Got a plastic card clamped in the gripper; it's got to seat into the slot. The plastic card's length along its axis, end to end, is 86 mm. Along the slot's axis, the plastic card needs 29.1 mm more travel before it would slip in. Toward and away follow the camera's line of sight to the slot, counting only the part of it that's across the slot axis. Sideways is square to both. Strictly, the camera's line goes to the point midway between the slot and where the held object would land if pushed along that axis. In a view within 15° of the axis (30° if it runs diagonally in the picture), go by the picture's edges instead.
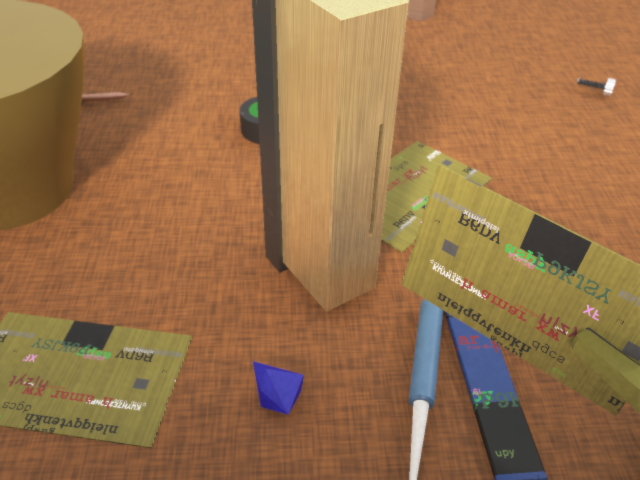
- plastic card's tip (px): [418, 228]
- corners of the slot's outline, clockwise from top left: [379, 126], [383, 124], [372, 234], [369, 235]
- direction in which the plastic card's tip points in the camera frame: [-0.77, -0.48, 0.42]
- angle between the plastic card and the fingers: 15°
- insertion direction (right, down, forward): [-0.55, -0.58, 0.61]
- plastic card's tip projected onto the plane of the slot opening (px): [370, 186]
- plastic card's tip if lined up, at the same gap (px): [424, 226]

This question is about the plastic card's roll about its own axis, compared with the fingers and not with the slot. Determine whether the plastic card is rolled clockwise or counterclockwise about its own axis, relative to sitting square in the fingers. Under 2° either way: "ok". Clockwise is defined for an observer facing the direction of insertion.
ok

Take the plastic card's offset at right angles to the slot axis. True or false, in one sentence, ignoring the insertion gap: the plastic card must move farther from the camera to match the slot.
True, it must move farther from the camera.

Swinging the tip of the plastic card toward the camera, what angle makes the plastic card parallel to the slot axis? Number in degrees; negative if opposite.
-13

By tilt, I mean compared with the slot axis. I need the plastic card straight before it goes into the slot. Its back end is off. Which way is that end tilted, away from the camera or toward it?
Away from the camera.

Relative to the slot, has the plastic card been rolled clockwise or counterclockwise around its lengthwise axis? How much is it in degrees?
9° clockwise

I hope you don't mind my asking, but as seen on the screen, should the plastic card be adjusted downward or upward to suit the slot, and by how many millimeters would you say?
Upward, 2.0 mm

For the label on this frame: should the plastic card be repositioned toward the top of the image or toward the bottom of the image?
Top
